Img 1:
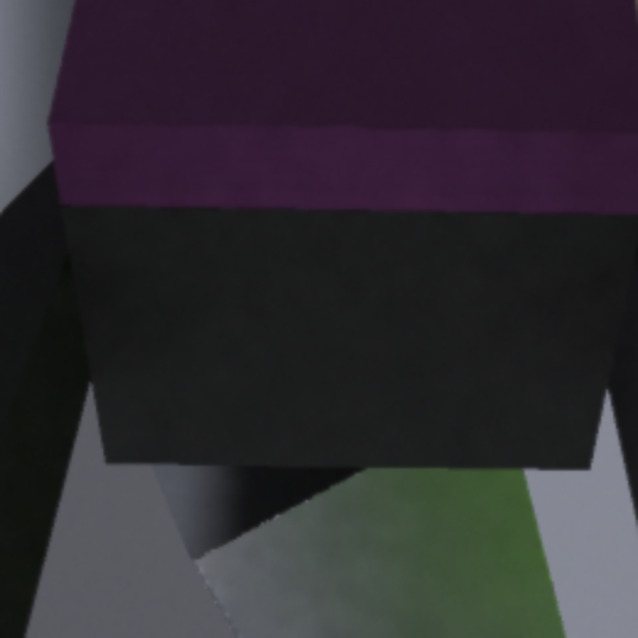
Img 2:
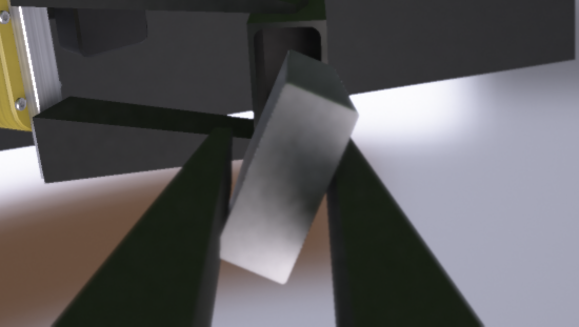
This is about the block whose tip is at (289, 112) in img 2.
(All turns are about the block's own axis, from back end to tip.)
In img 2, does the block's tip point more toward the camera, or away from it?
Away
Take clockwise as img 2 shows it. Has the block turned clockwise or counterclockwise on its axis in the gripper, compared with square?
Clockwise
